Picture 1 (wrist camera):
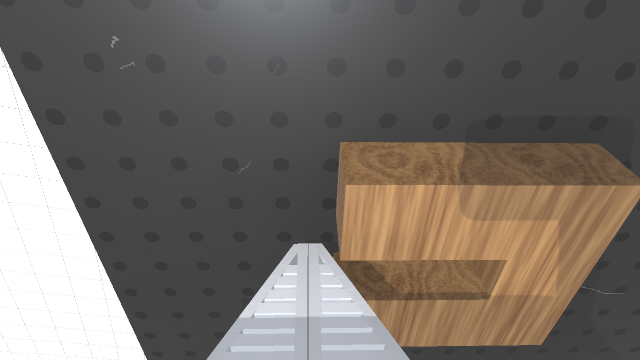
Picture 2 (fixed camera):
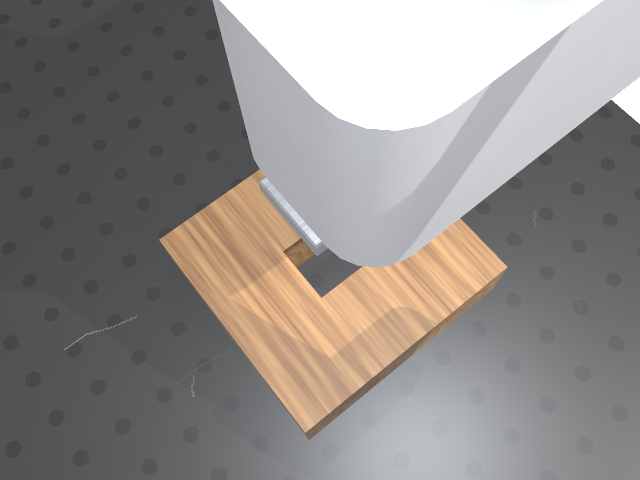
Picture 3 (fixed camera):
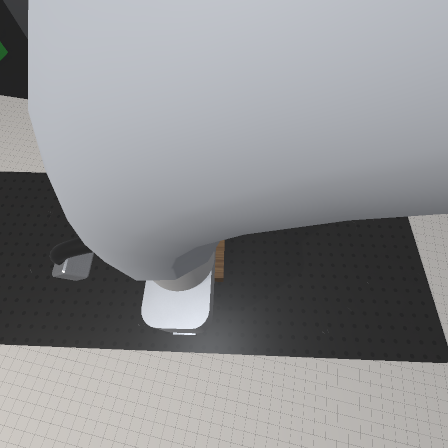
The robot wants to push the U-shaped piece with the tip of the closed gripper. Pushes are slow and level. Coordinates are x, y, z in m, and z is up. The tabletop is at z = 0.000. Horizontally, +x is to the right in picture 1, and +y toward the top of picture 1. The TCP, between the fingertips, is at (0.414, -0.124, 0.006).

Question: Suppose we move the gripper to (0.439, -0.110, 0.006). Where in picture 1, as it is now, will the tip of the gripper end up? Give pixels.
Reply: (385, 215)

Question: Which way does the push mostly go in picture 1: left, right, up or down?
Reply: right

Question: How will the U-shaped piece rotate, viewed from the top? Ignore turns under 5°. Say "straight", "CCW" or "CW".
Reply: CW
